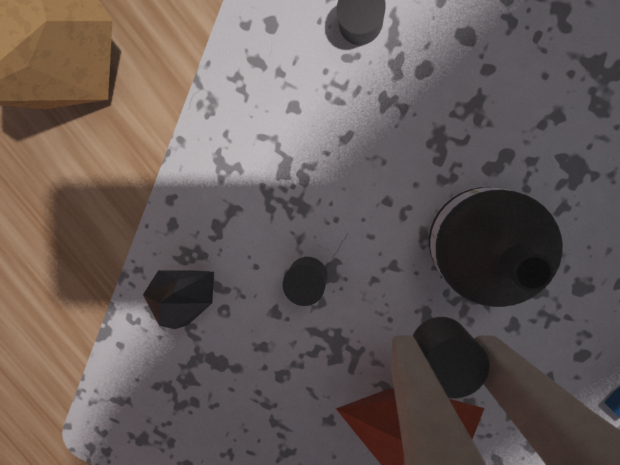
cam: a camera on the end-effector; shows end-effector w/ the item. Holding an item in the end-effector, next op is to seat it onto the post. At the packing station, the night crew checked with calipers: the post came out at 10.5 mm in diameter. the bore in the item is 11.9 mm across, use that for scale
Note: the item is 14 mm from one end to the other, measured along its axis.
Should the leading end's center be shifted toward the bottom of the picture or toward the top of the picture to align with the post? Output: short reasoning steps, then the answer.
Leading end at [439, 343], post at [533, 272]
Gap along the axis ≈ 3.7 mm
Pushed straight on, it lands at [436, 338]
Its miss has a component of 68.9 px toward the bottom of the picture
Scale that way ≈ 3.46 px/mm
Offset = 68.9 / 3.46 = 19.9 mm
Final answer: Up

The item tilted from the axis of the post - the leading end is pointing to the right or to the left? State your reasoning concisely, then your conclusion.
Leading end at [439, 343]
10 mm back along its center line: [451, 361]
If it were straight, that would be at [446, 361]
The difference has a component of 4.8 px to the right
At about 4.11 px/mm, that's 4.8 / 4.11 = 1.2 mm
Its rear end leans asin(1.2 / 10) = 7° that way, so its leading end points to the left
Final answer: Left

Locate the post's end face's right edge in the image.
[554, 273]

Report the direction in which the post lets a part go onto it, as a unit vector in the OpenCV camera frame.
[0.12, -0.17, 0.98]

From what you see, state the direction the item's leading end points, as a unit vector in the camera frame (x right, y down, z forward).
[0.00, -0.18, 0.98]
